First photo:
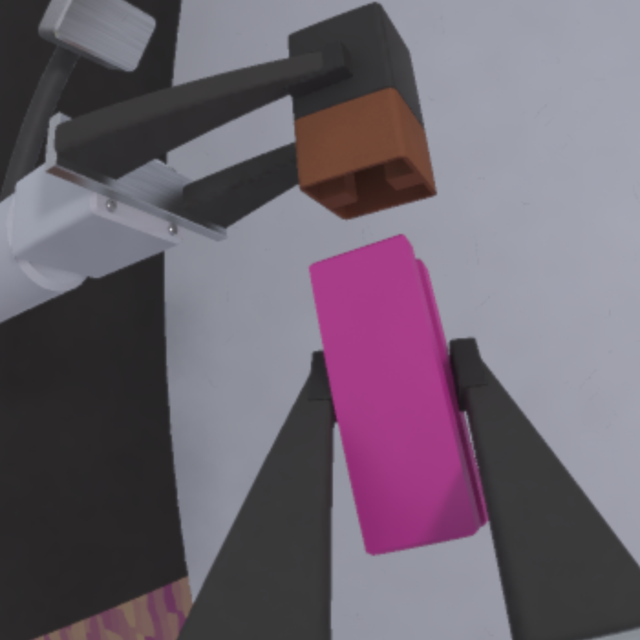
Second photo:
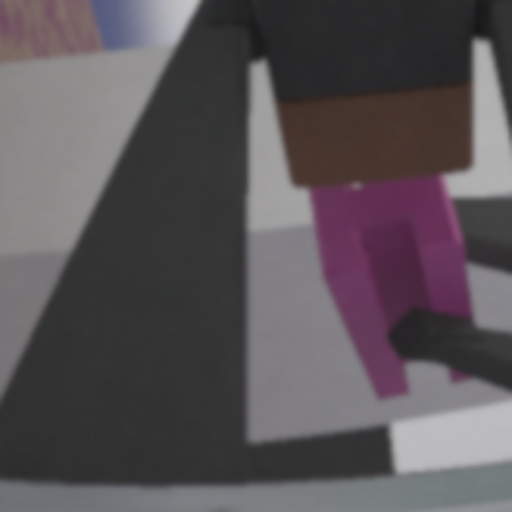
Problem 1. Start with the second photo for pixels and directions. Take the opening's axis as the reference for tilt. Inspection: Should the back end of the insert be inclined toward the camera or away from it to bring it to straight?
The back end should be inclined 6° toward the camera.
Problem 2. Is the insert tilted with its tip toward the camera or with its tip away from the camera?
It's tilted 6° with its tip toward the camera.
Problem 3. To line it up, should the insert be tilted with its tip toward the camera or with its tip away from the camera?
Tilt it 6° with its tip away from the camera.
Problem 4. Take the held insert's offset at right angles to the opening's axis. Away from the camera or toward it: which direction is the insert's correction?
Away from the camera.
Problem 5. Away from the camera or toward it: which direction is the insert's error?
Toward the camera.
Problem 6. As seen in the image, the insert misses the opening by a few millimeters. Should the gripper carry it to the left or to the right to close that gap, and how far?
To the right, 1.0 mm
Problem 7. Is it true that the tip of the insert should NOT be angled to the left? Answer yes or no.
yes
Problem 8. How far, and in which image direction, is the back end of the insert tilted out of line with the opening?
5° to the right
